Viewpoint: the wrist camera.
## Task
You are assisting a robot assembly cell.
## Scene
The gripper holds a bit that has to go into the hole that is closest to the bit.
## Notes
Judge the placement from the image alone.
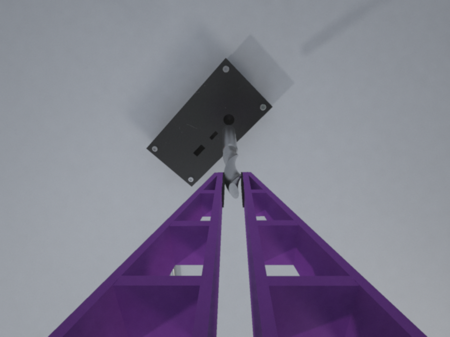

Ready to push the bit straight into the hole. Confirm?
No. Swing the bit's back end 3° left and 9° up in the image, pivoting on its leading end. Then guide it straight in.
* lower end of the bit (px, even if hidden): (228, 130)
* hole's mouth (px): (228, 119)
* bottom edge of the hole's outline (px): (228, 125)
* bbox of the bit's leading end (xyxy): [223, 125, 233, 135]
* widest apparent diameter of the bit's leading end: 10 px
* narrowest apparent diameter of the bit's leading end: 9 px
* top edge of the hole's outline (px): (228, 114)
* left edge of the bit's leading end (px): (223, 130)
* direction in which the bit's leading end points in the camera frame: [-0.02, -0.49, 0.87]
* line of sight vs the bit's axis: 21°
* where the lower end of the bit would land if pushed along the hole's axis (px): (229, 119)
